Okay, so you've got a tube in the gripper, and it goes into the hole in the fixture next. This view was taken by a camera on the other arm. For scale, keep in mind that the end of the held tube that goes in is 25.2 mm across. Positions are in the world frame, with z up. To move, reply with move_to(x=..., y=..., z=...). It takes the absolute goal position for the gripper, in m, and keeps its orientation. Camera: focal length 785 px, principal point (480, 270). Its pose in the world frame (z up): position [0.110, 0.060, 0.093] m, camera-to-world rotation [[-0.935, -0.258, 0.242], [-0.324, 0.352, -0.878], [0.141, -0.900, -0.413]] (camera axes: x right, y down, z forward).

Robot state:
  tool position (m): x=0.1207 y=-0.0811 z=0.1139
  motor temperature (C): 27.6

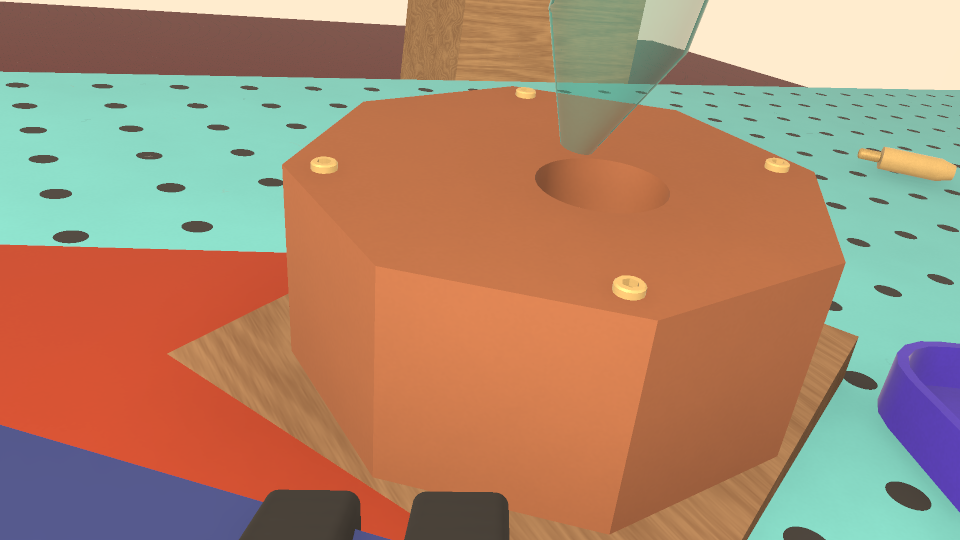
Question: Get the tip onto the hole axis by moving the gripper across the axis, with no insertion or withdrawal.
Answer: move_to(x=0.1151, y=-0.0831, z=0.1143)
